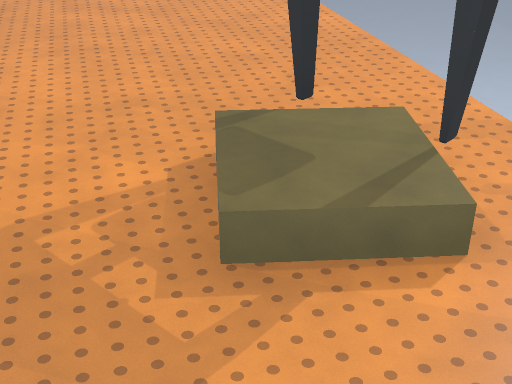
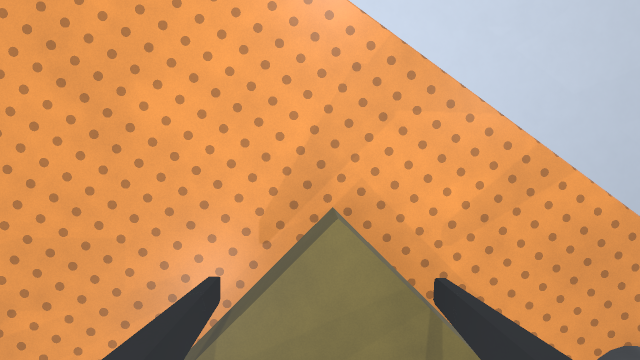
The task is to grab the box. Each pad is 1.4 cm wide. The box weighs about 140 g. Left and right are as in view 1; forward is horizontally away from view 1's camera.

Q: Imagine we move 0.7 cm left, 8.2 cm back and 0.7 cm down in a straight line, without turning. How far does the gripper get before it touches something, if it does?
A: About 1.5 cm
